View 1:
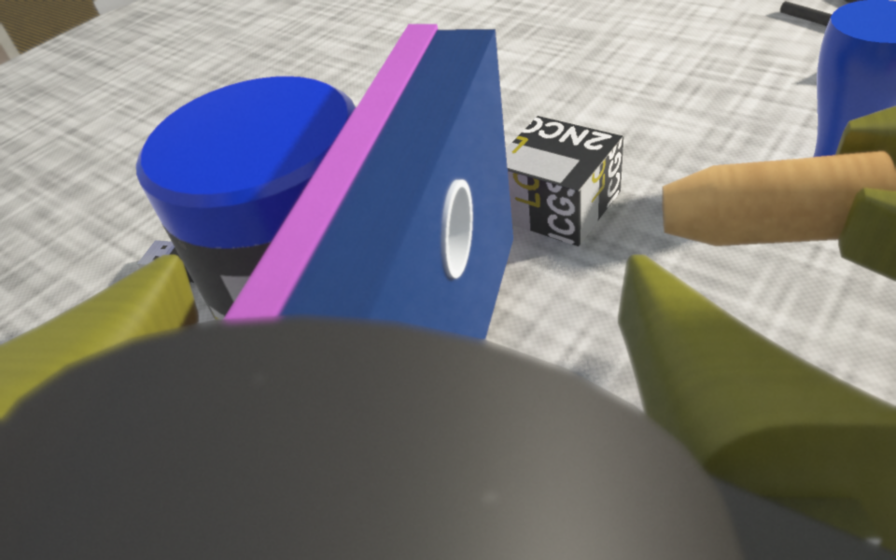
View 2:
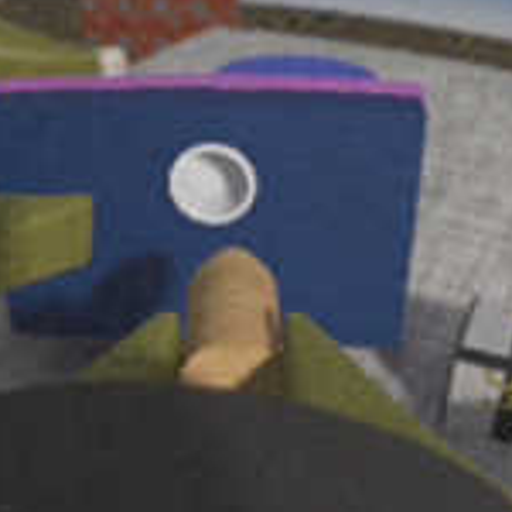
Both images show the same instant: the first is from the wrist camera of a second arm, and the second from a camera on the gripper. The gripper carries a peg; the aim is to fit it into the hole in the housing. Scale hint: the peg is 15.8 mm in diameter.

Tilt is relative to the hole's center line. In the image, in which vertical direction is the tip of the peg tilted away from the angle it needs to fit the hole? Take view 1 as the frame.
Down
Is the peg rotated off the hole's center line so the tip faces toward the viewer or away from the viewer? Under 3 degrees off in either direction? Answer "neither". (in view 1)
neither
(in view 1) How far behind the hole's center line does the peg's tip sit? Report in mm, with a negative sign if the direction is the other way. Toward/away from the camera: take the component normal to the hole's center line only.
5.6
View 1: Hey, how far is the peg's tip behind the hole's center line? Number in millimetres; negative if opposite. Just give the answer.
5.6
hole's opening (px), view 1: (460, 229)
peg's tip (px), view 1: (663, 209)
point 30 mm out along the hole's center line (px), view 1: (607, 239)
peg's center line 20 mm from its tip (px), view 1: (772, 202)
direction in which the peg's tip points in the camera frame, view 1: [-0.96, 0.04, 0.26]
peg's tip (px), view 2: (231, 269)
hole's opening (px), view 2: (212, 185)
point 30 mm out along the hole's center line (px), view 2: (194, 248)
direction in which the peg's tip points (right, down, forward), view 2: [-0.06, -0.53, 0.85]
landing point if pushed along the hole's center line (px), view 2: (247, 181)
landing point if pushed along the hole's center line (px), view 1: (468, 198)
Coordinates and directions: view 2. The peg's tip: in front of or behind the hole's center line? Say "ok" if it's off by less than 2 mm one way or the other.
in front
